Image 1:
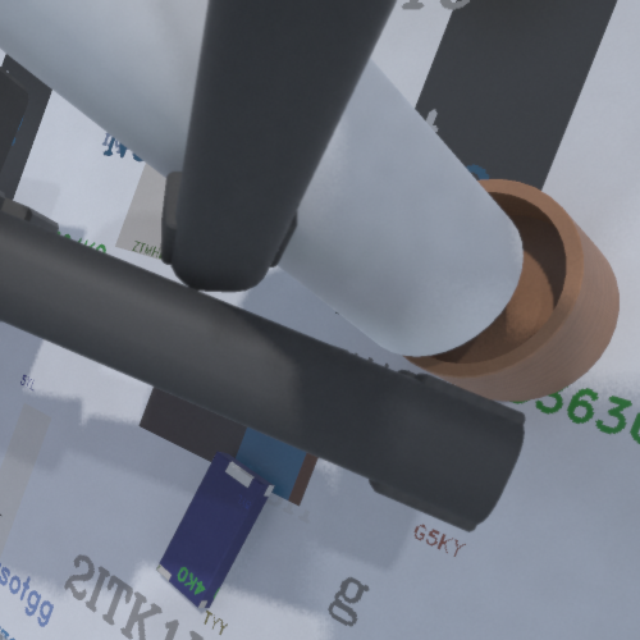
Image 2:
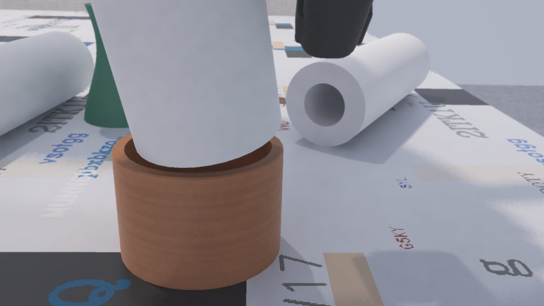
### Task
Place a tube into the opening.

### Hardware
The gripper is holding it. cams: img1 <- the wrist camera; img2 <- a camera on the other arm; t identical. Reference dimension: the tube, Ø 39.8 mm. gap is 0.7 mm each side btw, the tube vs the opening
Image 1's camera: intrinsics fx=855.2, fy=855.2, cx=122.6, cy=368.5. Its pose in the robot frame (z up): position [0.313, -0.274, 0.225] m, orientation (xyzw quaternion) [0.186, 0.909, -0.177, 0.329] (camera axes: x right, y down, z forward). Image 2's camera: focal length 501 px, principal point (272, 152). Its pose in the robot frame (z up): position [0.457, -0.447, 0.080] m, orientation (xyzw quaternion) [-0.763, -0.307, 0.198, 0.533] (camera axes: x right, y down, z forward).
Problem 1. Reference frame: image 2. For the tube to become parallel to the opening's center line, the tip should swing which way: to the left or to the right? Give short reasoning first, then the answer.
Tip at (208, 127)
30 mm back along its center line: (184, 17)
If it were straight, that would be at (206, 12)
The difference has a component of 21.6 px to the left
At about 4.14 px/mm, that's 21.6 / 4.14 = 5.2 mm
Its tail end leans asin(5.2 / 30) = 10° that way, so its tip points to the right
So: Left
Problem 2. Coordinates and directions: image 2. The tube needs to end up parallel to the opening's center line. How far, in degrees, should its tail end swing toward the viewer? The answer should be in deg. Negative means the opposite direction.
-9
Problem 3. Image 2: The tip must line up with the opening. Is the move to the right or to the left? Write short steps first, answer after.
Tip at (208, 127), opening at (199, 144)
Gap along the axis ≈ 6.6 mm
Pushed straight in, it lands at (209, 150)
Its miss has a component of 9.6 px to the right
Scale that way ≈ 3.62 px/mm
Offset = 9.6 / 3.62 = 2.7 mm
So: Left
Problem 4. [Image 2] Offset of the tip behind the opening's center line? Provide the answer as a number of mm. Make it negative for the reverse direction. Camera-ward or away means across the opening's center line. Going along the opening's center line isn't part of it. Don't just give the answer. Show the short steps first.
Image 2: tip at (208, 127), opening at (199, 144)
Image 1: tip at (435, 277), opening at (470, 277)
Let g be the gap along the axis, d the offset away from image 2's camera, and s the offset to the right in image 2
s ≈ 2.7 mm
In image 2 it looks 4.5 mm out along the axis: 0.94 g + 0.34 d = 4.5
In image 1 it looks 5.9 mm out along the axis: 0.45 g - 0.79 d - 0.41 s = 5.9
Solving: g = 6.6 mm, d = -5.1 mm
So: -5.1
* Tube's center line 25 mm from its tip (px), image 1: (378, 224)
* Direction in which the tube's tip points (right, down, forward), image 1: [0.70, 0.39, 0.60]
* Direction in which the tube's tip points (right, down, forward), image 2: [0.13, 0.85, 0.50]
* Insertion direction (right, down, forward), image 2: [-0.03, 0.94, 0.35]
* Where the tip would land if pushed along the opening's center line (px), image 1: (446, 285)
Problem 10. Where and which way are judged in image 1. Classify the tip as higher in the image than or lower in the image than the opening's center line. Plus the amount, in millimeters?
0.6 mm lower
